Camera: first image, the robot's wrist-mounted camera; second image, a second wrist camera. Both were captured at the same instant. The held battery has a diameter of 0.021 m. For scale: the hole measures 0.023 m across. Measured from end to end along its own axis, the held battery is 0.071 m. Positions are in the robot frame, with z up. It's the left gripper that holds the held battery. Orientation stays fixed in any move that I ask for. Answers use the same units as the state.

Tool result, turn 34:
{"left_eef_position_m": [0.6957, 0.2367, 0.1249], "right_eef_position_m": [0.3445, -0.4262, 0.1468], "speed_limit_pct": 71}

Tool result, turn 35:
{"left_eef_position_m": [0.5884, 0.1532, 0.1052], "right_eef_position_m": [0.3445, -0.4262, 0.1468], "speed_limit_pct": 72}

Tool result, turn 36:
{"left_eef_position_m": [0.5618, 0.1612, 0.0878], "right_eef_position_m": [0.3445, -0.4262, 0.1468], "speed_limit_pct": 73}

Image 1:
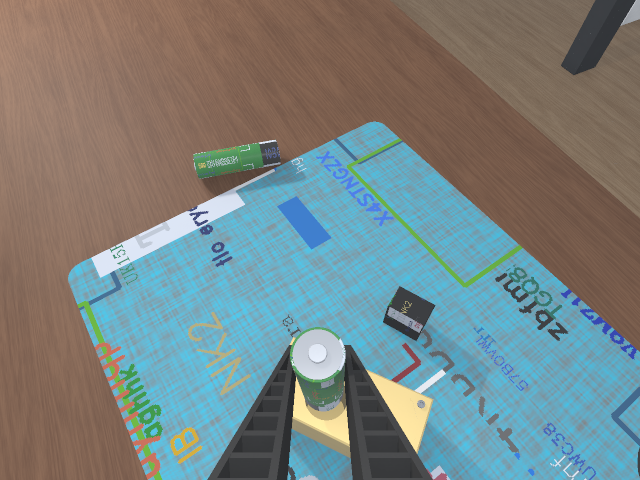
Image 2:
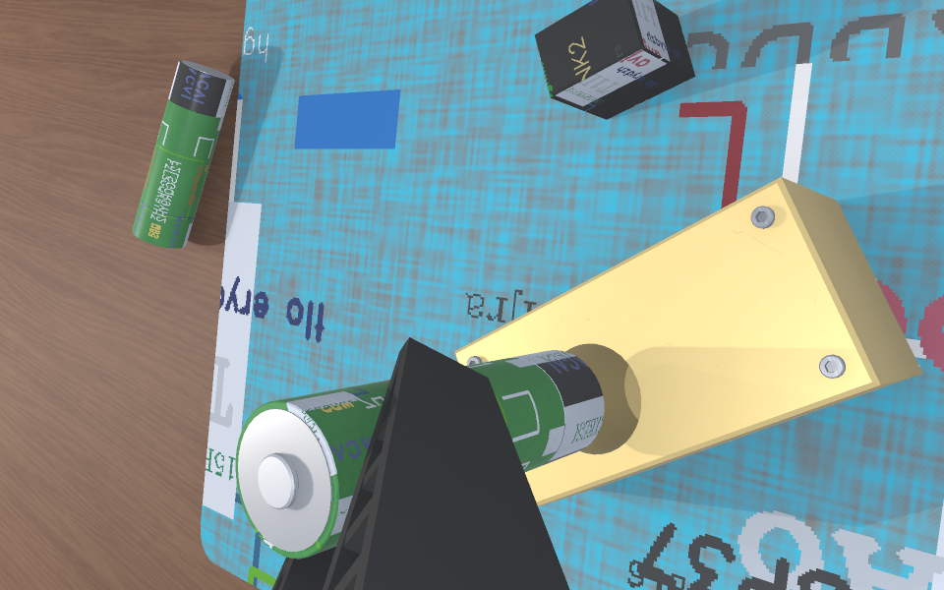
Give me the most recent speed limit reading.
73%
